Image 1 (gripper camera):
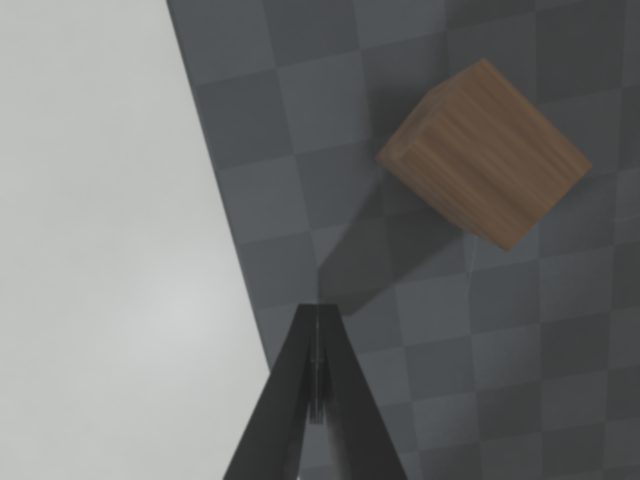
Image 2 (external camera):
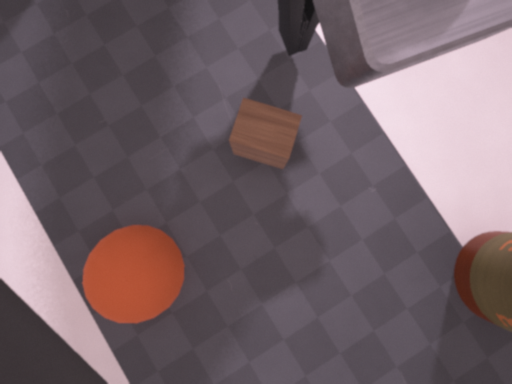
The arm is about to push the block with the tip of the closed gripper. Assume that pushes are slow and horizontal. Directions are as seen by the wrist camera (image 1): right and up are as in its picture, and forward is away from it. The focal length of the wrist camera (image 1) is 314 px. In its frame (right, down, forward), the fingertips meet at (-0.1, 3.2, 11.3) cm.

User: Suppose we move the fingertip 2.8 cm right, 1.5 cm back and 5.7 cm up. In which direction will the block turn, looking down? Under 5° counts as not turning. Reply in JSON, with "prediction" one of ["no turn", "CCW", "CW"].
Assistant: {"prediction": "CW"}
